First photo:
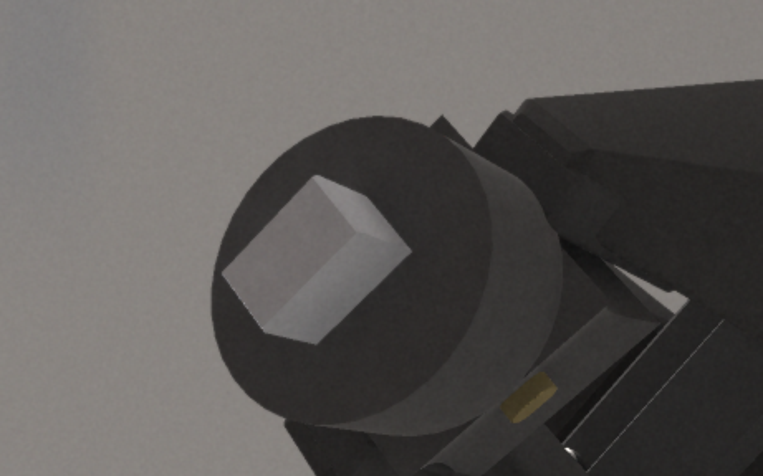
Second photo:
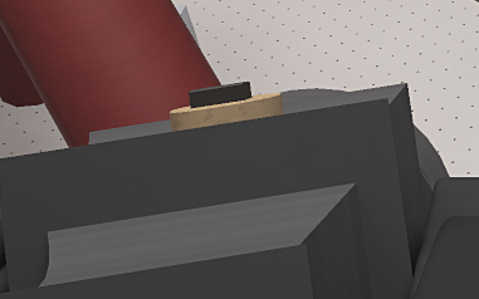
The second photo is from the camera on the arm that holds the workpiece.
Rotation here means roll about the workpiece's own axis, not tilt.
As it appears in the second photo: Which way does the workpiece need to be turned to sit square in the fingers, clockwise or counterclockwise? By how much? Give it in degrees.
8 degrees clockwise
